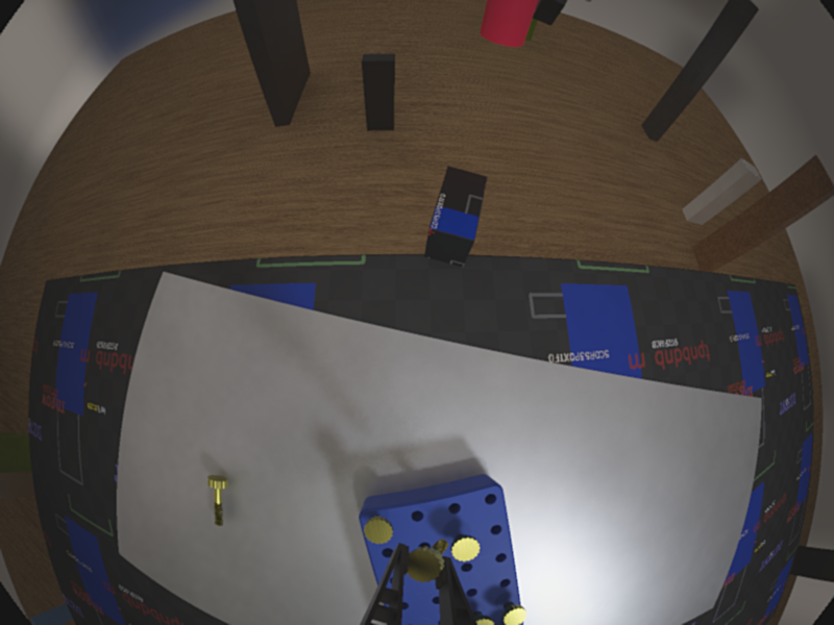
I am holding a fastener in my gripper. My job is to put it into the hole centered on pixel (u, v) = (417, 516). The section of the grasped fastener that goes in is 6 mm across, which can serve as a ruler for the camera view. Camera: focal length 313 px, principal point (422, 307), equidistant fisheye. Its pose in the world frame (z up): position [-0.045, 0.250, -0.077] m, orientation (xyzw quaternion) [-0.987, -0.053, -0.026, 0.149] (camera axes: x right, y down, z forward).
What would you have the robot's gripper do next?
Tilt the fastener's rear end 16.9 deg right and 15.0 deg away from the camera, pivoting on its leading end. Move the fastener 8.8 mm left and 8.3 mm toward the camera. Then push it straight in.
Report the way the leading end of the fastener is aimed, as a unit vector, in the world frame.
[0.35, -0.15, -0.92]
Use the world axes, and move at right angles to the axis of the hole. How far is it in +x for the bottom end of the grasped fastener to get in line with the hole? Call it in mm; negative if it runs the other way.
-10.9
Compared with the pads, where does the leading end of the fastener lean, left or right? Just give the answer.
right
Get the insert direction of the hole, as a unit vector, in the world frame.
[0.00, 0.00, -1.00]
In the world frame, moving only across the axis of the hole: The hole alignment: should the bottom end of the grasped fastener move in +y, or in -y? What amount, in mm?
5.4 mm +y
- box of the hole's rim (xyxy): [411, 510, 423, 521]
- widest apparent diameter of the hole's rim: 13 px
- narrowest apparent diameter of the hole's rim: 11 px
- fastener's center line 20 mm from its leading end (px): (431, 555)
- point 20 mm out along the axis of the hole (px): (419, 530)
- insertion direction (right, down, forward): [-0.07, 0.29, 0.95]
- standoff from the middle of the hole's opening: 24.4 mm
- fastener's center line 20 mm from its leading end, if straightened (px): (448, 563)
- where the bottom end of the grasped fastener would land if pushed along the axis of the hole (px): (436, 525)
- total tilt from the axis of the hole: 22.4 deg
